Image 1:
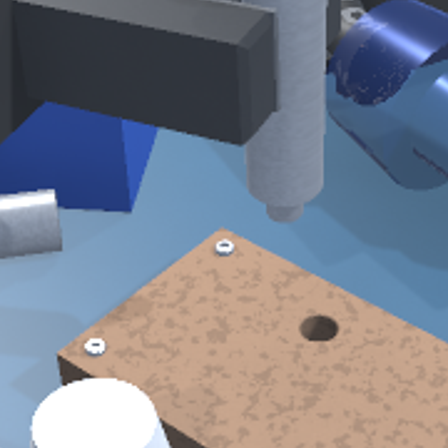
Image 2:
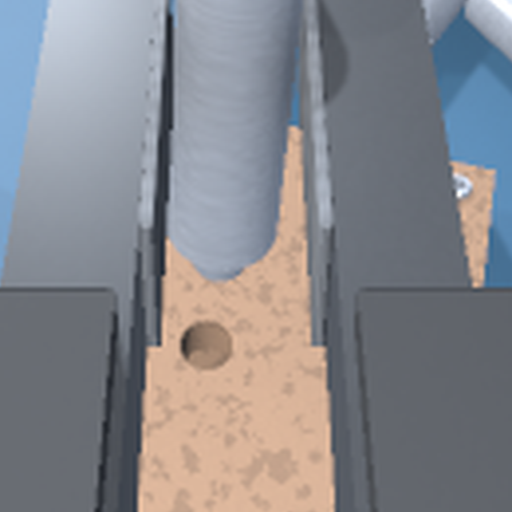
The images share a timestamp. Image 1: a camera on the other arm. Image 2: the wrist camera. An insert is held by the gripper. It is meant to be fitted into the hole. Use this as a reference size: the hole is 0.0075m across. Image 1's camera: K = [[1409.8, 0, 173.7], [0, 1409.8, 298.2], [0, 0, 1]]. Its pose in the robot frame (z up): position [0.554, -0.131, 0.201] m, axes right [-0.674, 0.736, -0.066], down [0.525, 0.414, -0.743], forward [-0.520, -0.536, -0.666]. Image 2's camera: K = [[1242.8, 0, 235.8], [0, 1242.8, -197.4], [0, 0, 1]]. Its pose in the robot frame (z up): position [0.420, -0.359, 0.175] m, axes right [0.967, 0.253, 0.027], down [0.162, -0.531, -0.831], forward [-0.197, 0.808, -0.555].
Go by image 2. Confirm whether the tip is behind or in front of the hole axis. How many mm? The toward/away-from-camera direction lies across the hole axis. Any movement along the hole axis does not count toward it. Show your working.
Image 2: tip at (219, 259), hole at (207, 344)
Image 1: tip at (284, 211), hole at (319, 328)
Let g be the gap along the axis, d the offset away from image 2's camera, and s the offset to the right in image 2
s ≈ 1.3 mm
In image 2 it looks 9.9 mm out along the axis: 0.54 g + 0.84 d - 0.01 s = 9.9
In image 1 it looks 21.5 mm out along the axis: 0.73 g - 0.28 d - 0.63 s = 21.5
Solving: g = 28.2 mm, d = -6.3 mm
=> in front, 6.3 mm
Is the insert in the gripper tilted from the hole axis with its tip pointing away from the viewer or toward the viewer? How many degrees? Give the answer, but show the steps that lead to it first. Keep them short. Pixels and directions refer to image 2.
If it were straight, the insert would be seen about 36° from end-on
It's seen about 38° from end-on
Its back end leans 38 - 36 = 2° away from the viewer, so its tip points toward the viewer
=> toward, 2°
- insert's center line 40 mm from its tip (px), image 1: (283, 27)
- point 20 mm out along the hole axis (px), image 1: (319, 250)
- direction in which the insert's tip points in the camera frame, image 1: [0.06, 0.72, 0.69]
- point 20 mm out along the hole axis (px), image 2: (209, 257)
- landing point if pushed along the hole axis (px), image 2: (215, 386)
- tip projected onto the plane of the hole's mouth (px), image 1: (286, 323)
